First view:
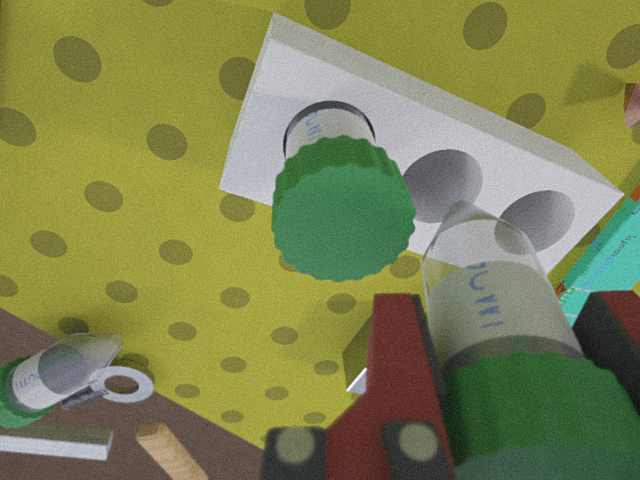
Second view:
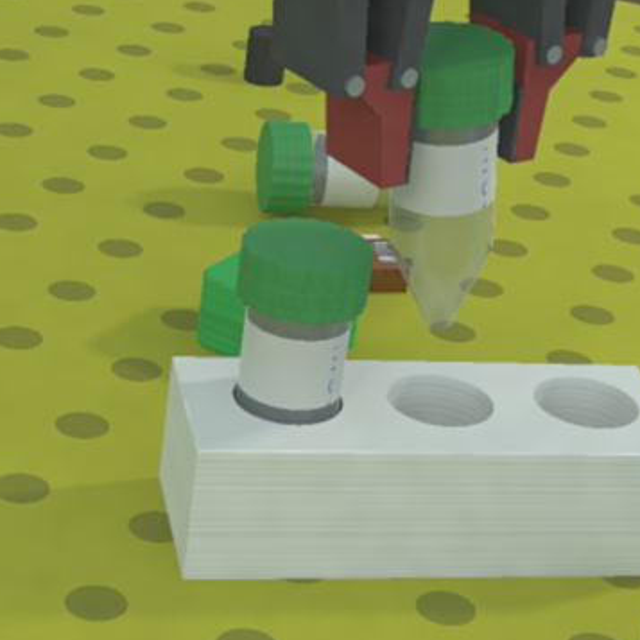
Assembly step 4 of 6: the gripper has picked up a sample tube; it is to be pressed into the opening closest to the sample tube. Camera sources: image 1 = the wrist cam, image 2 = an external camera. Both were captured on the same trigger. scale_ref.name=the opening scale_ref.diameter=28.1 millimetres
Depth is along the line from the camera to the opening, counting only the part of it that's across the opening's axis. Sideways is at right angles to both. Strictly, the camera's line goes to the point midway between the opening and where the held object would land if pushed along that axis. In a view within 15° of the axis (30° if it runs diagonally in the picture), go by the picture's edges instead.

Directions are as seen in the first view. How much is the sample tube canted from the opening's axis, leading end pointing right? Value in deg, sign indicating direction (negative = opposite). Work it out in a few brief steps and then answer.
Leading end at (461,209)
50 mm back along its center line: (502,353)
If it were straight, that would be at (543,352)
The difference has a component of 36.4 px left
At about 5.4 px/mm, that's 36.4 / 5.4 = 6.7 mm
Its tail end leans asin(6.7 / 50) = 8° that way, so its leading end points right
=> 8
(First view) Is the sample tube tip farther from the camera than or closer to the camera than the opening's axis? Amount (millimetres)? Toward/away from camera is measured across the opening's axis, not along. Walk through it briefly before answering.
The first view: leading end at (461,209), opening at (440,188)
The second view: leading end at (438,322), opening at (439,400)
Let g be the gap along the axis, d the offset away from the first view's camera, and s the offset to the right in the first view
s ≈ 2.3 mm
In the first view it looks 8.2 mm out along the axis: 0.58 g + 0.81 d - 0.01 s = 8.2
In the second view it looks 19.4 mm out along the axis: 0.89 g - 0.12 d + 0.44 s = 19.4
Solving: g = 20.1 mm, d = -4.2 mm
=> 4.2 mm closer
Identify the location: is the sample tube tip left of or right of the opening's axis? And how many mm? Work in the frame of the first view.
2.3 mm right
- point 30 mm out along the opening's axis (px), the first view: (470,244)
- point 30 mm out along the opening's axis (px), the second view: (457,294)
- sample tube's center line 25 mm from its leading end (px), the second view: (440,236)
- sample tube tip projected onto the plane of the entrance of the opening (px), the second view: (427,391)
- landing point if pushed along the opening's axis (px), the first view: (441,175)
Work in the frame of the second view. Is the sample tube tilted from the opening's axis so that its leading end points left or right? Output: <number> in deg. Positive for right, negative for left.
6
